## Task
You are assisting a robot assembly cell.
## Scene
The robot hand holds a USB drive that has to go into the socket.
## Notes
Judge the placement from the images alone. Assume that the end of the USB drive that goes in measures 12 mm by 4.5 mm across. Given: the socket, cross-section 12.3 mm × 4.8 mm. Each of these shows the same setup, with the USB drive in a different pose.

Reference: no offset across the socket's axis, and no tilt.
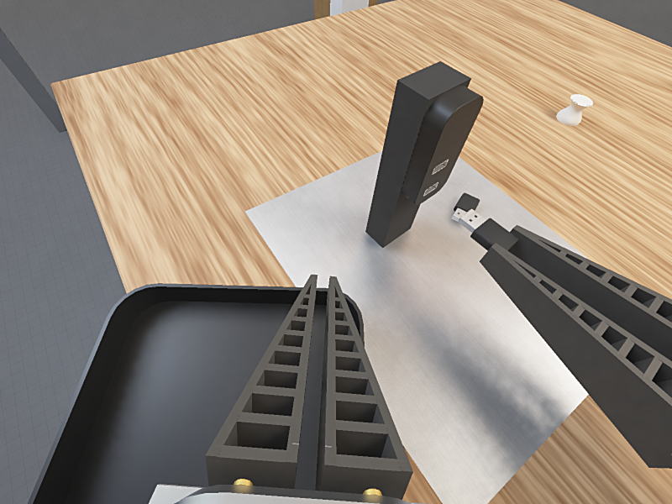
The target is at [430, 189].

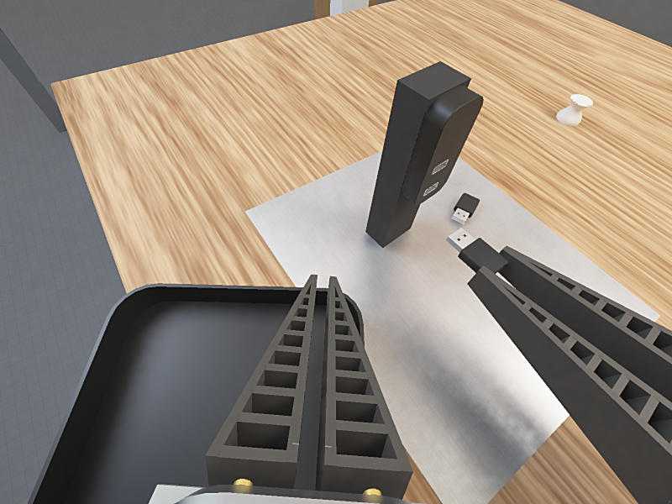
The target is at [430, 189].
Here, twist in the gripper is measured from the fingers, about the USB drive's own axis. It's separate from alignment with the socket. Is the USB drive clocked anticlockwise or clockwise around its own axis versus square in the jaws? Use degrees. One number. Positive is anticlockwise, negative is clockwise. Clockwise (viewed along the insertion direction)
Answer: 0
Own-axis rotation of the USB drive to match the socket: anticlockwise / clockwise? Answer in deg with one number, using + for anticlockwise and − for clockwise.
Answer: 0
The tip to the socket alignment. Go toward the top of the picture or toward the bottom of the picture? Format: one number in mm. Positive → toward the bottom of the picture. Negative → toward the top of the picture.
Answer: -12.9
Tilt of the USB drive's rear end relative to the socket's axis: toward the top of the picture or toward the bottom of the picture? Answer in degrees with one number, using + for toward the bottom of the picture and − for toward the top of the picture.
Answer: 1
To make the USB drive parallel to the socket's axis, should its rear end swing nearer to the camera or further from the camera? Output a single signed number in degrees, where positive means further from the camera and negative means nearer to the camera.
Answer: 4
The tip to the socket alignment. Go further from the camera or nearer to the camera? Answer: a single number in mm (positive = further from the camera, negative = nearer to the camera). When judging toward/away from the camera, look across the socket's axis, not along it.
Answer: 12.3

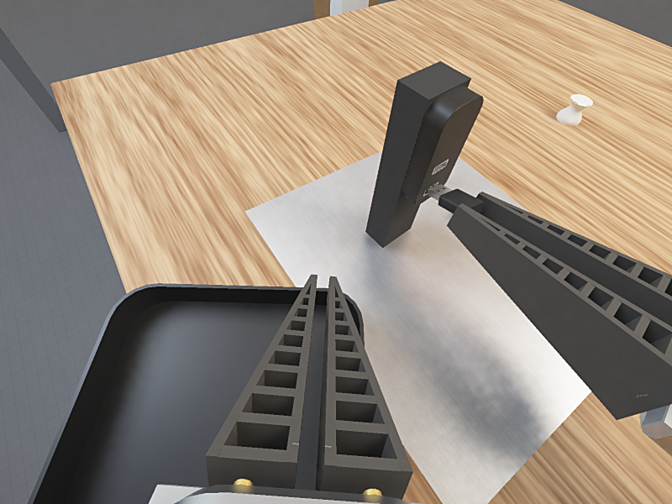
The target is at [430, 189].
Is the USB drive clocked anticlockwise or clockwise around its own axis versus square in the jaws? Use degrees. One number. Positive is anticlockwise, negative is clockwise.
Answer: 2
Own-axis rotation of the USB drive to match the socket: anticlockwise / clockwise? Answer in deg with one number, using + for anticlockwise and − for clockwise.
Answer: 6
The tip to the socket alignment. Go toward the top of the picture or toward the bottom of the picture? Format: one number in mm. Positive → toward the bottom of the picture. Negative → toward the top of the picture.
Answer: 1.1
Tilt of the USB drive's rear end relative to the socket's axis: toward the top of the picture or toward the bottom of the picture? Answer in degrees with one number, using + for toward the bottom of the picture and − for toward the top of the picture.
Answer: -7
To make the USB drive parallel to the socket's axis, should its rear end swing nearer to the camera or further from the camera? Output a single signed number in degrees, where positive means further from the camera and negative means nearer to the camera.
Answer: 17
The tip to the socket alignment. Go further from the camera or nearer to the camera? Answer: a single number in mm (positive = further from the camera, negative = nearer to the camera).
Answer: -1.2

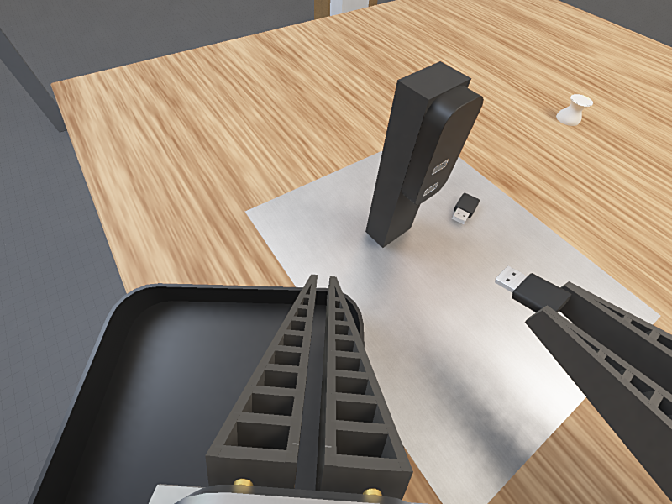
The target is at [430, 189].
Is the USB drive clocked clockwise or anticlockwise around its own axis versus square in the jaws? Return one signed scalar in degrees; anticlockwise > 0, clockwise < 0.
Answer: 11
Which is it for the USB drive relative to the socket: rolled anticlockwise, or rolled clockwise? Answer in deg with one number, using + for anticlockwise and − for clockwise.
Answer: 12
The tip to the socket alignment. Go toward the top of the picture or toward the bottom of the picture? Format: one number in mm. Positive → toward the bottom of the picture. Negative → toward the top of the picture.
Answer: -13.6
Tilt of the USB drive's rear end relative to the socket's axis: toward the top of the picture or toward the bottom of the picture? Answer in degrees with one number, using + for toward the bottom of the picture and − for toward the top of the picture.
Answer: -11
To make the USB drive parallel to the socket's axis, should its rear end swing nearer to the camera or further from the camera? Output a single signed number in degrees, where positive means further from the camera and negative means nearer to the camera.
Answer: 14
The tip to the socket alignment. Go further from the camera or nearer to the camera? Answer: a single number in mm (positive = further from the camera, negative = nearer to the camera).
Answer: 6.8

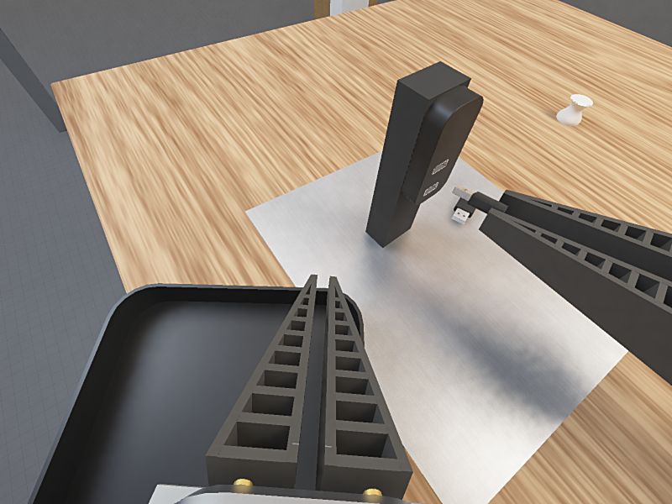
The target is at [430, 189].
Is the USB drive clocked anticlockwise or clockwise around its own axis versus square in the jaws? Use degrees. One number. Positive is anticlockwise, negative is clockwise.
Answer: -30
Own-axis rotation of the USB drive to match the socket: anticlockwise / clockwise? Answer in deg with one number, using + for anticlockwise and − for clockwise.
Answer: 30
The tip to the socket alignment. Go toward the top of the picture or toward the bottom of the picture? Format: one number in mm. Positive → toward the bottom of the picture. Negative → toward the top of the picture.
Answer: 9.5
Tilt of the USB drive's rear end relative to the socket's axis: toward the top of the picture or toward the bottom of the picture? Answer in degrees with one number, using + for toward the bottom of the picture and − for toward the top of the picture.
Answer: -10
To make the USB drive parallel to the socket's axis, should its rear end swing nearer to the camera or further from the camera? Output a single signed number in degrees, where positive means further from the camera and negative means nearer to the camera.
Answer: -5
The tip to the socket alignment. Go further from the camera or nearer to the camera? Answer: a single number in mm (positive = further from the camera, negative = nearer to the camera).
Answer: -5.4

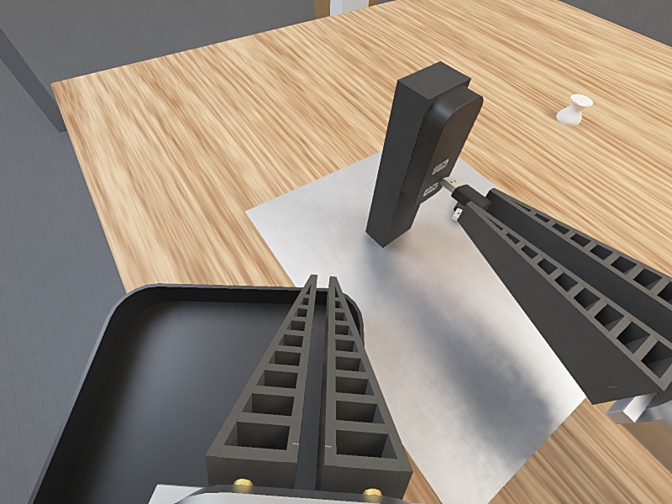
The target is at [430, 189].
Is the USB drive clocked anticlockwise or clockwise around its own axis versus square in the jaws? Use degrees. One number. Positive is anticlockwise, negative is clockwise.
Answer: -22
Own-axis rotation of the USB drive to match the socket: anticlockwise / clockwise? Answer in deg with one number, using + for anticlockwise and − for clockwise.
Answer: 22
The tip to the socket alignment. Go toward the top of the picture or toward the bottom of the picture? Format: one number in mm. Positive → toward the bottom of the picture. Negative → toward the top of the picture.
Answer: 10.2
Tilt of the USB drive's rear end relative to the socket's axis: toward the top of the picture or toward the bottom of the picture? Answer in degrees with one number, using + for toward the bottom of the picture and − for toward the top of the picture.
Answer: 0
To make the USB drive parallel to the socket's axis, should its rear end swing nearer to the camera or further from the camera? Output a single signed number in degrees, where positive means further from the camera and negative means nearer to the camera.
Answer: 0
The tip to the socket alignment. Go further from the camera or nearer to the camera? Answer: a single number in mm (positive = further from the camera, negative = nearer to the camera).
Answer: -9.0

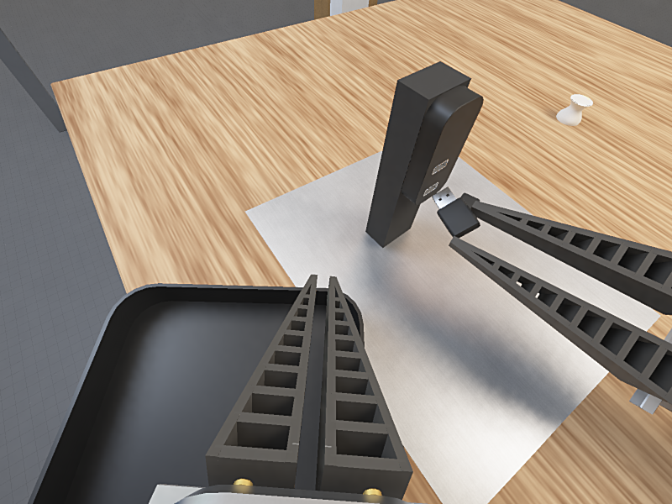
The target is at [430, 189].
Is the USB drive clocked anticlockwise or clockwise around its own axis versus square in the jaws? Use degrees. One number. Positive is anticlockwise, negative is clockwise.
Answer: -5
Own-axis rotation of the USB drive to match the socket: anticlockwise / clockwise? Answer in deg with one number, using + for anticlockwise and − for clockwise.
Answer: -32
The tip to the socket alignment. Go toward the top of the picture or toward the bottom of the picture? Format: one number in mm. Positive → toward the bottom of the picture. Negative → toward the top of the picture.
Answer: 1.7
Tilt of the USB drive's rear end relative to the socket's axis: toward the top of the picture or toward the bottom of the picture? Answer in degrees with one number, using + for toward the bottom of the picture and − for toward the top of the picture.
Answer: 15
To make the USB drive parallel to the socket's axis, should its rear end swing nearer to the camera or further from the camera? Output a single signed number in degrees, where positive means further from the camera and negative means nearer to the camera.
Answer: 14
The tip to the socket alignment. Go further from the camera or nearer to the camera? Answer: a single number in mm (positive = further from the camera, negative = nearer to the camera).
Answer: 1.5
